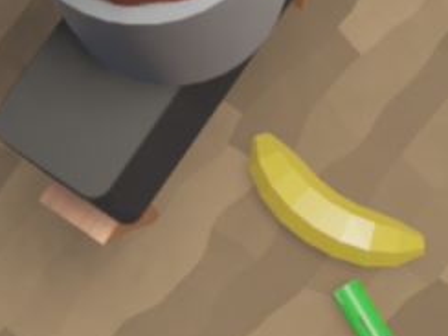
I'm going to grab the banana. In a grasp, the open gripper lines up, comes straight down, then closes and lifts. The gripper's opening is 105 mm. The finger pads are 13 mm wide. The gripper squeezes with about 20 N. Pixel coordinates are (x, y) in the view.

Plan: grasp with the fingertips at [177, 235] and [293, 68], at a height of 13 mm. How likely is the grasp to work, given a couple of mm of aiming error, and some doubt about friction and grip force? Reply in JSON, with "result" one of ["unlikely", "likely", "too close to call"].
{"result": "unlikely"}
